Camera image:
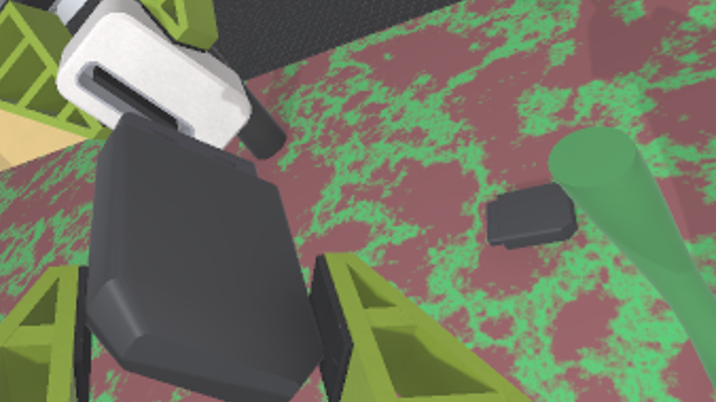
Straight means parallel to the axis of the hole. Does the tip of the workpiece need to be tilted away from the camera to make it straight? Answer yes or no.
yes
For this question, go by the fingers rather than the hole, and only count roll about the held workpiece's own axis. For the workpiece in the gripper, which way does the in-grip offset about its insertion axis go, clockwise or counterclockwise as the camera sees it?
clockwise
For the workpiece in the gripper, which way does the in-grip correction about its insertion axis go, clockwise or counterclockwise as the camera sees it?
counterclockwise
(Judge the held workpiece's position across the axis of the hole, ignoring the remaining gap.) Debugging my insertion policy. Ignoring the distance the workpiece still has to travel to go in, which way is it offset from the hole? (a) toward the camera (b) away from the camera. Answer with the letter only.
a
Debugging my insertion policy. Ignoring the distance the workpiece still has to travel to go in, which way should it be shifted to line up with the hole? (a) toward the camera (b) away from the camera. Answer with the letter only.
b
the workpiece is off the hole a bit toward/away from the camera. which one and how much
toward, 2 mm
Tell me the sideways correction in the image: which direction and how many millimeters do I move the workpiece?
Left, 11 mm
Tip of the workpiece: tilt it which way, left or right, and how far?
2° to the left
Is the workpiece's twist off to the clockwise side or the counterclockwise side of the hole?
counterclockwise
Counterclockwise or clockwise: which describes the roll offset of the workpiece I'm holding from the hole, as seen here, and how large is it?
Counterclockwise, 10°.
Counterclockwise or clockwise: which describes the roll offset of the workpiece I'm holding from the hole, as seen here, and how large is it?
Counterclockwise, 10°.
